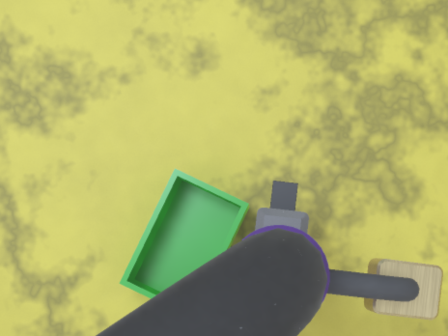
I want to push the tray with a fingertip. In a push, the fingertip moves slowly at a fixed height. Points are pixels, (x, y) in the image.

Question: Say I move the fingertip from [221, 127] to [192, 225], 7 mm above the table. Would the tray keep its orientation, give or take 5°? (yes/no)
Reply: yes
